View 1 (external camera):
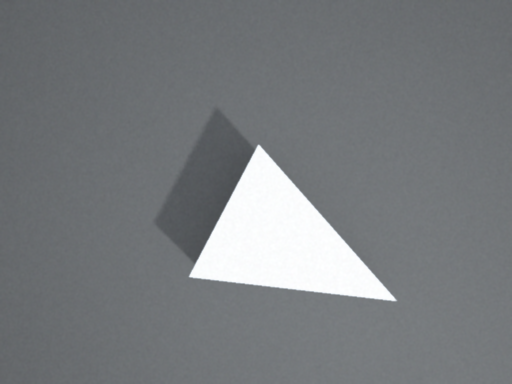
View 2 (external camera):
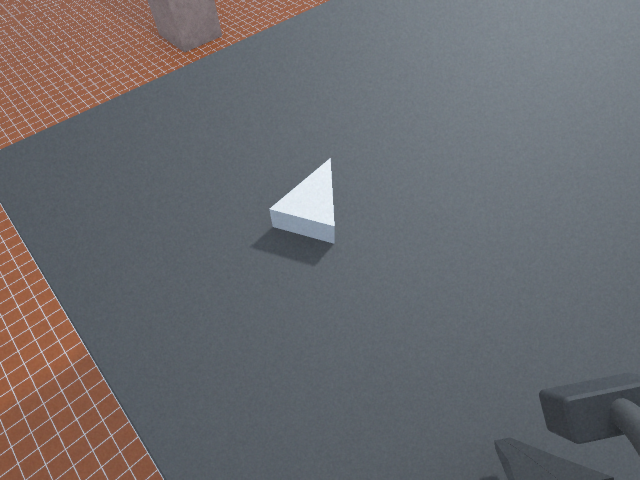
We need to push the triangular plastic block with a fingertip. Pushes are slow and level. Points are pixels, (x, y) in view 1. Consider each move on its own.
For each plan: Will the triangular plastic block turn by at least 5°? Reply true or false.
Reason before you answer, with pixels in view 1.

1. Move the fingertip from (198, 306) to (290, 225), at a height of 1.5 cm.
Center of mass: (279, 237)
Looking along the push, its line passes 0.1 cm left of the center of mass.
The fingertip meets that side 42° from head-on, so it slides along it, and the force ends up left of the center of mass.
That turns it clockwise.
Answer: true

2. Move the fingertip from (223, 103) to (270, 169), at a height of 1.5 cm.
Center of mass: (279, 237)
Looking along the push, its line passes 1.8 cm left of the center of mass.
Pushing on the left turns it clockwise.
Answer: true

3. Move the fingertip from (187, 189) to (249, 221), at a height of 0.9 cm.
Center of mass: (279, 237)
The line of the push goes through the center of mass.
That leaves almost no lever to turn it.
Answer: false
